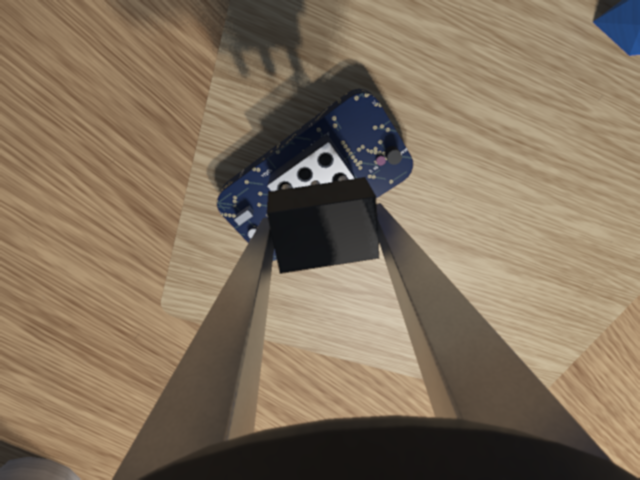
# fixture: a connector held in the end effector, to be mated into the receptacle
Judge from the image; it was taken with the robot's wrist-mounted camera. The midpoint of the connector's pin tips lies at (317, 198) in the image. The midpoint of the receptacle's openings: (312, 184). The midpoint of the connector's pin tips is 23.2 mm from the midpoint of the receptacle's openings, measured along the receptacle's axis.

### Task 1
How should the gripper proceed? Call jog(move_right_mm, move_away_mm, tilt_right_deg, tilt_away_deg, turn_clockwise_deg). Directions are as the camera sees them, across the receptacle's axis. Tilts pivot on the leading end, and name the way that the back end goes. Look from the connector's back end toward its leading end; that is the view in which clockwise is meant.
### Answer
jog(-1.9, 2.5, -3, 0, -28)

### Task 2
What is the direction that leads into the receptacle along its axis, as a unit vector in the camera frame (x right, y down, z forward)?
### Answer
[-0.04, -0.49, 0.87]

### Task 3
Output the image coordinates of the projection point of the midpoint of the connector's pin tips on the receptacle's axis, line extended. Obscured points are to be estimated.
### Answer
(313, 203)

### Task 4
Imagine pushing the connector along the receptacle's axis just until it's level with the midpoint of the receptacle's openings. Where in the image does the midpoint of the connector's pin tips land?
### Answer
(315, 179)
